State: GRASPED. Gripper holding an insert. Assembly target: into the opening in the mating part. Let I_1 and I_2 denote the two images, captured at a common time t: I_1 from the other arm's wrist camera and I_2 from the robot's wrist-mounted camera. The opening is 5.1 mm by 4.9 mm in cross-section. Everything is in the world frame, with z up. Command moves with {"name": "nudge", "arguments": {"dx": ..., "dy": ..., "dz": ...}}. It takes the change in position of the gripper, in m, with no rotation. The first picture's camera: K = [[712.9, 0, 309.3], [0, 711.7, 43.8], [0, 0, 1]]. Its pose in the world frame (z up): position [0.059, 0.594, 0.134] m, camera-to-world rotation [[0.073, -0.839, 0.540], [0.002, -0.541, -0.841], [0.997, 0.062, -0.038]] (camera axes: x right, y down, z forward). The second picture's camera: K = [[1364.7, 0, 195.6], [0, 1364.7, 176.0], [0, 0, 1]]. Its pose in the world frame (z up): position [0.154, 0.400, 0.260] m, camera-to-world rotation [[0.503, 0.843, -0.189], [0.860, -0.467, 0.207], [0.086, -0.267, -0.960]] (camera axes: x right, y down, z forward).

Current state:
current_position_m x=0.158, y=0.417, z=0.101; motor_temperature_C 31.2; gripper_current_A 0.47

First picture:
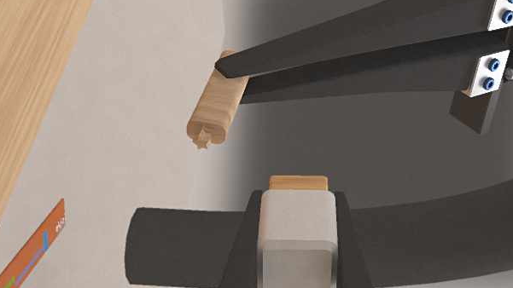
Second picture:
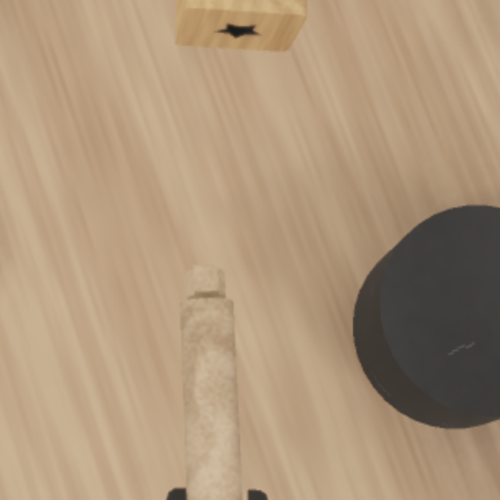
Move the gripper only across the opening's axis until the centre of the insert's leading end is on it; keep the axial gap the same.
{"name": "nudge", "arguments": {"dx": 0.002, "dy": 0.000, "dz": 0.025}}

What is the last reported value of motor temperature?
31.2 C

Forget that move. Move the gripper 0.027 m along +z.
{"name": "nudge", "arguments": {"dx": 0.000, "dy": 0.000, "dz": 0.027}}
